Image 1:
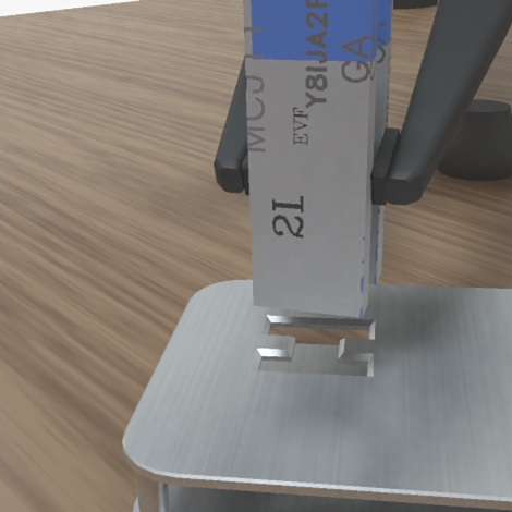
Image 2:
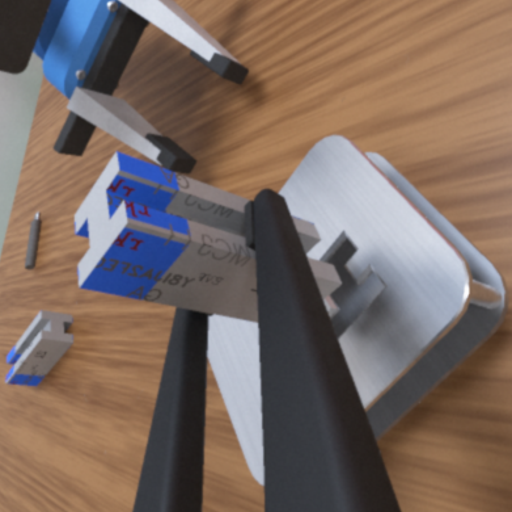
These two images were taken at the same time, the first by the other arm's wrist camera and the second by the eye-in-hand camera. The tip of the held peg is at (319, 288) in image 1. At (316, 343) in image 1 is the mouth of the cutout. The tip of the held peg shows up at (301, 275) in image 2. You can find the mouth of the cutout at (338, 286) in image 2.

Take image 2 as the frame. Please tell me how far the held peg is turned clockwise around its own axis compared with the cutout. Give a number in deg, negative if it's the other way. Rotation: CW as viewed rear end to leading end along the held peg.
9.0
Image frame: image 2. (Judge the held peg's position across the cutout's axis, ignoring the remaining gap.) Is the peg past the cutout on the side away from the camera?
Yes
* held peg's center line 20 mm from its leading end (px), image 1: (320, 182)
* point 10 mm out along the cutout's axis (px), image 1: (316, 296)
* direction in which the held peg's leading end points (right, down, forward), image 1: [0.03, 0.89, 0.45]
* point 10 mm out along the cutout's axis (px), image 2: (311, 278)
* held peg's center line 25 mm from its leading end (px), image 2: (223, 253)
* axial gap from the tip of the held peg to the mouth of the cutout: 0.012 m
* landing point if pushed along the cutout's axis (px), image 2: (334, 284)
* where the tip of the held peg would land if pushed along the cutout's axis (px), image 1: (319, 347)
